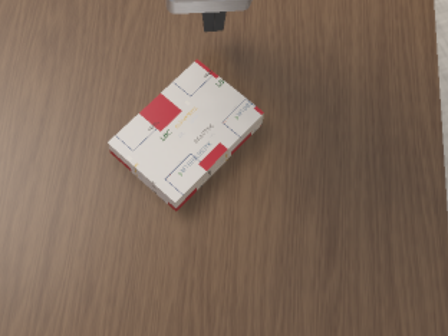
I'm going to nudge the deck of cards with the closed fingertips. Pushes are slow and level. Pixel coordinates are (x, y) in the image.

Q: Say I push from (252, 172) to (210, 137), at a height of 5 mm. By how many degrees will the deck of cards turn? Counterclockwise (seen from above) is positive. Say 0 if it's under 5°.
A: 15
